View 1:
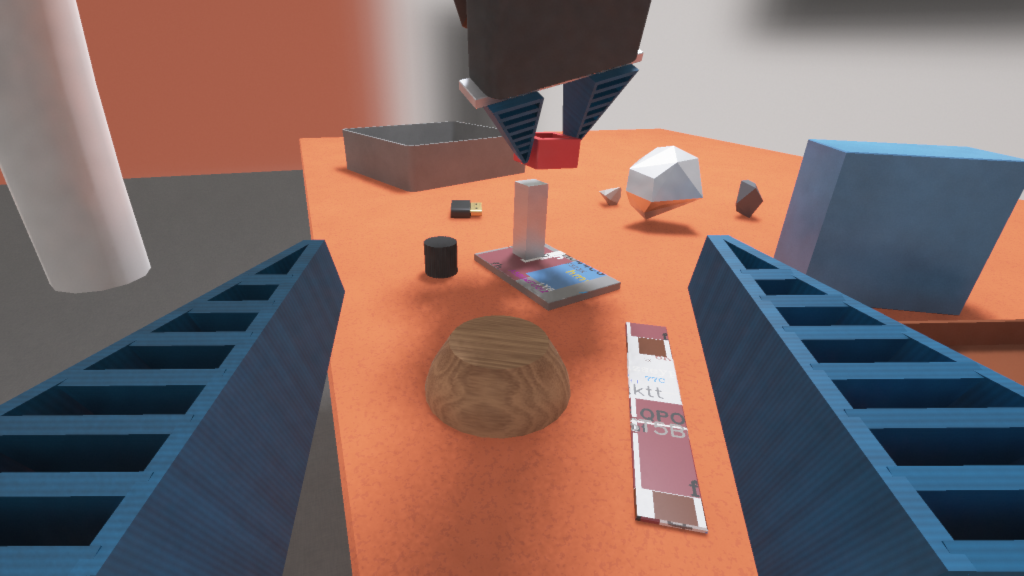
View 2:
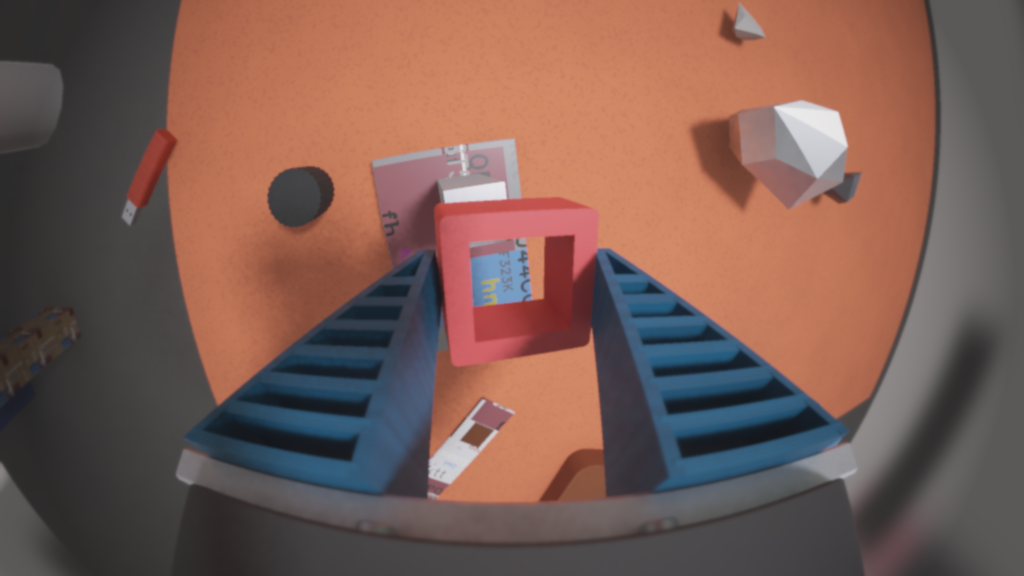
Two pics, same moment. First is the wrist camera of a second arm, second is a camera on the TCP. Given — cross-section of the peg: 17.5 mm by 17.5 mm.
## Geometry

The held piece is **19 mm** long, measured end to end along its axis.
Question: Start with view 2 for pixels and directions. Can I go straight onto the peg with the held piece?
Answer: No. Turn the held piece 6 degrees counterclockwise, as seen from its rear end. Move the held piece 4 mm left and 10 mm up in the image. Then guide it straight on.

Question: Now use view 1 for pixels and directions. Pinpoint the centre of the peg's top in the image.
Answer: [531, 182]

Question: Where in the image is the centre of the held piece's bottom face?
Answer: [544, 163]

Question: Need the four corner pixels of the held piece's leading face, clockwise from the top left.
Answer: [512, 159], [552, 158], [578, 168], [536, 169]

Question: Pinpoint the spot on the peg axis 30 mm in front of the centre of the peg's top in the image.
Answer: [533, 139]

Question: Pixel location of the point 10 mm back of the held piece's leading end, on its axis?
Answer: [546, 149]

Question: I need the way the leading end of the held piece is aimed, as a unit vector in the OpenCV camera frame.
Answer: [-0.07, 0.90, 0.43]

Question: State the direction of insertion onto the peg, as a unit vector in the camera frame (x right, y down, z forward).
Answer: [-0.03, 0.90, 0.44]

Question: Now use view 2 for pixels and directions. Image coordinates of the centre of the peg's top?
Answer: [478, 216]

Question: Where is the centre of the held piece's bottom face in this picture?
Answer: [503, 263]

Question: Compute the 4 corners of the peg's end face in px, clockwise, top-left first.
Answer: [443, 191], [504, 181], [511, 240], [452, 250]

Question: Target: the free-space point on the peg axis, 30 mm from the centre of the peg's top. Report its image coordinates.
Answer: [498, 238]

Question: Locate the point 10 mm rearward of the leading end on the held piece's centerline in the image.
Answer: [513, 276]

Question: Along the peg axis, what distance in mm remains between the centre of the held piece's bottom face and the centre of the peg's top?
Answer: 15 mm

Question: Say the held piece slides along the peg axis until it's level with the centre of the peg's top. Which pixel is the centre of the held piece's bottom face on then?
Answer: [492, 249]

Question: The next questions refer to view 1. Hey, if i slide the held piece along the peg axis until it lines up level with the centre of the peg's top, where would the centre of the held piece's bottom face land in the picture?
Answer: [543, 185]
